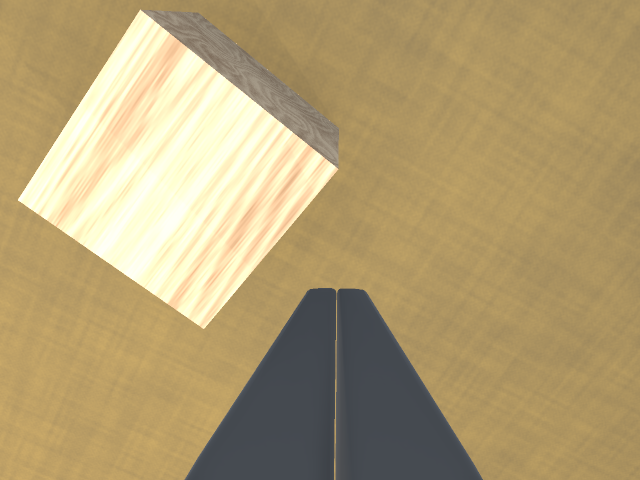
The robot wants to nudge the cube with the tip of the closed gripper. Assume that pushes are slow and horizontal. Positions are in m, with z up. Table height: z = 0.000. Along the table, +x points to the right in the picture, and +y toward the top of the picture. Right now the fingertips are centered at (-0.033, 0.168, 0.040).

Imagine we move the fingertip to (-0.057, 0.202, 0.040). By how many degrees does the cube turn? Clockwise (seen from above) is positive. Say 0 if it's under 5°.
-26

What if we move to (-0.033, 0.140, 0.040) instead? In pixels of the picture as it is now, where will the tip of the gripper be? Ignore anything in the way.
(335, 404)

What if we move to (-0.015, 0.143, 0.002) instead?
(398, 315)
